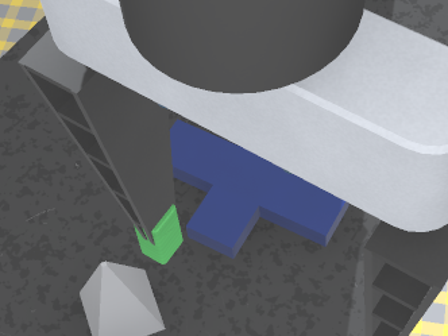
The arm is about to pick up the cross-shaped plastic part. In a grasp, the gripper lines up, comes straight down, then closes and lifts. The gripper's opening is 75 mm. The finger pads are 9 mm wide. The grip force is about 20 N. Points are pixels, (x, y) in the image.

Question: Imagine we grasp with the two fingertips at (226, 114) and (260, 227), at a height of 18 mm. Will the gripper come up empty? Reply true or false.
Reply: true
